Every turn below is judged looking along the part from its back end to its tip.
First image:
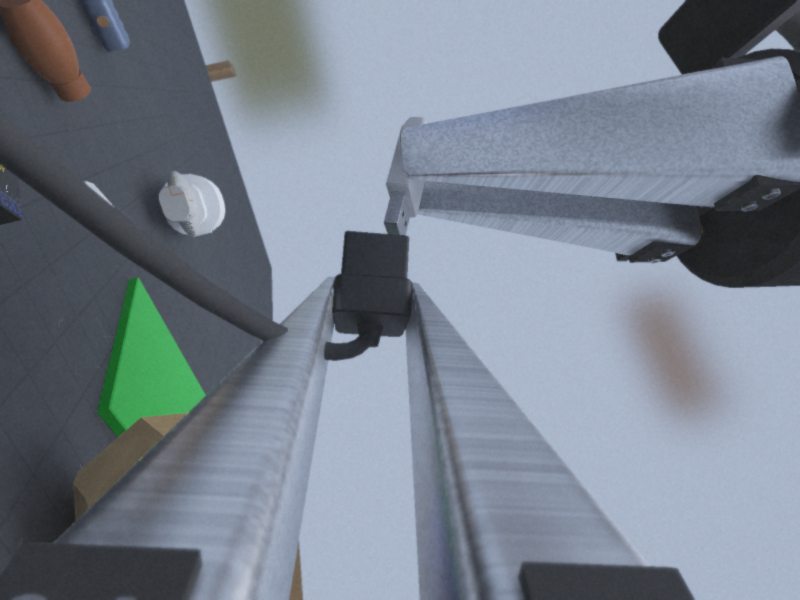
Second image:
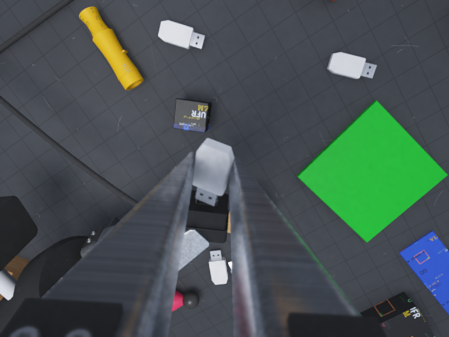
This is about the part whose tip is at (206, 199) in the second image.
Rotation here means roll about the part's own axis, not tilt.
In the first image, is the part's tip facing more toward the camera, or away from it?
Toward
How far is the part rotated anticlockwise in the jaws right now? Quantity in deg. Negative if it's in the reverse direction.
-19
